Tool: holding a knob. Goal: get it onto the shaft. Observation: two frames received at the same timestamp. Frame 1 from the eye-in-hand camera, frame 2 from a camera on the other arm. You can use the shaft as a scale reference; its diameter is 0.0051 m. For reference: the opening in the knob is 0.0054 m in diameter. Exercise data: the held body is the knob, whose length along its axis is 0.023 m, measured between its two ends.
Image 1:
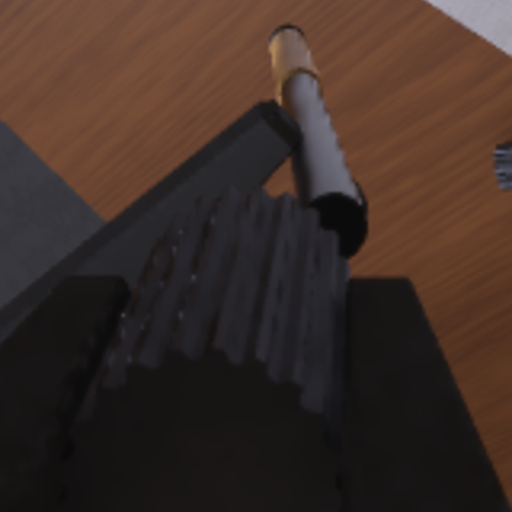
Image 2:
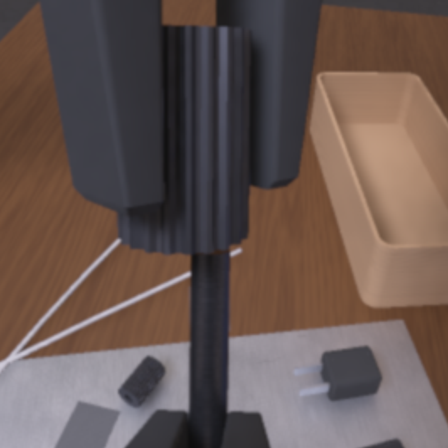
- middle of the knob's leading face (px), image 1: (247, 290)
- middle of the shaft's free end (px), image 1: (334, 227)
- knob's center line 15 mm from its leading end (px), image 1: (221, 407)
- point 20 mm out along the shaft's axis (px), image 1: (359, 324)
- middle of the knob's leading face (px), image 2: (184, 233)
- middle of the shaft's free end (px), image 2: (210, 250)
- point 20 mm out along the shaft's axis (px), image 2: (212, 93)
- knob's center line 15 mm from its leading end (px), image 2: (184, 104)
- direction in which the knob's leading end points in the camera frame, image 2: [-0.02, 0.99, 0.15]
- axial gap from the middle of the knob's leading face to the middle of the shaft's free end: 3.2 mm
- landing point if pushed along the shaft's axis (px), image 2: (184, 261)
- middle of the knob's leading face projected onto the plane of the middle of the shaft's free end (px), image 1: (248, 276)
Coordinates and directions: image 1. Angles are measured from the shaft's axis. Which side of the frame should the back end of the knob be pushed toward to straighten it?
Right
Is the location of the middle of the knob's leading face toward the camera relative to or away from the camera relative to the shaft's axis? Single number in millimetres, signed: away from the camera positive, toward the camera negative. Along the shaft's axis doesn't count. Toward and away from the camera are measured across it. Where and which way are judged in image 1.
2.5
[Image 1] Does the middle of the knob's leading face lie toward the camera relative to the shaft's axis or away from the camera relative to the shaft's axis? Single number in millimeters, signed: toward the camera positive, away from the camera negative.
-2.5
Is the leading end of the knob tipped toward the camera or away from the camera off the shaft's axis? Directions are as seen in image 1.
toward
